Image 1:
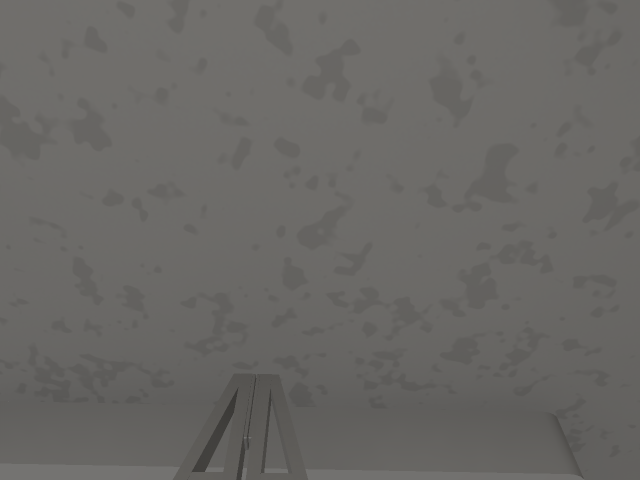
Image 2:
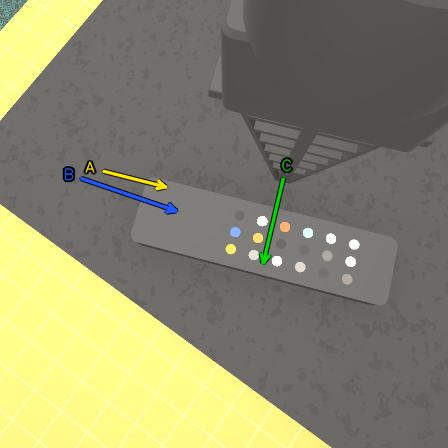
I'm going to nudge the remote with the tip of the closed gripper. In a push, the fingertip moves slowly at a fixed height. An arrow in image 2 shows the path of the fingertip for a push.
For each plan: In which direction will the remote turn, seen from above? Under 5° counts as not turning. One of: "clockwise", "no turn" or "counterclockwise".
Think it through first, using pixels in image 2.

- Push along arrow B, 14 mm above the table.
Center of mass: (262, 241)
Path: (81, 178) to (175, 210)
The line of the push goes through the center of mass.
That leaves almost no lever to turn it.
Answer: no turn
